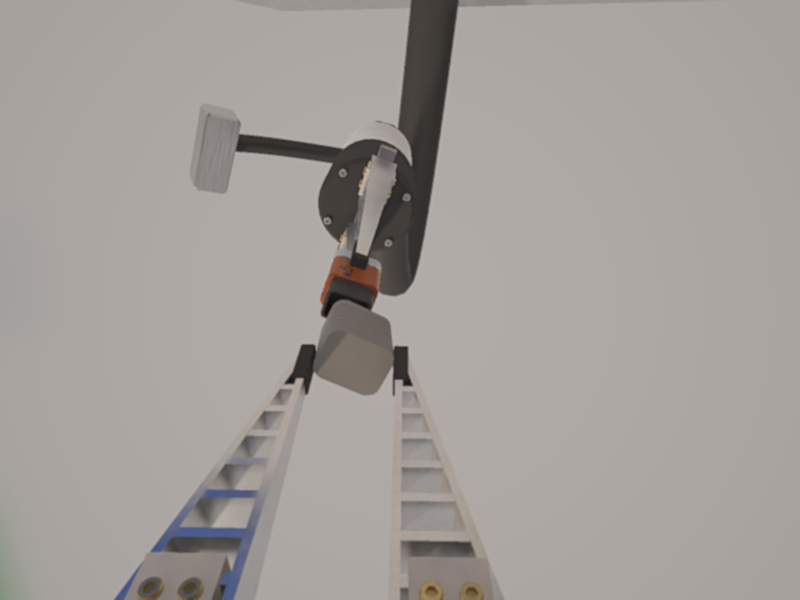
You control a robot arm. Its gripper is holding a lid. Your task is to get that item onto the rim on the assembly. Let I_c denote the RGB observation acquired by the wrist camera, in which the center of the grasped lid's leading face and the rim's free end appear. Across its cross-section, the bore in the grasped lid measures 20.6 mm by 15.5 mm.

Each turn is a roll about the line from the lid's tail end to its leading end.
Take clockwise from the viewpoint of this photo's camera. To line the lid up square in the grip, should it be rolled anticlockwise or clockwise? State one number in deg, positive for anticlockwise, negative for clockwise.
26.7
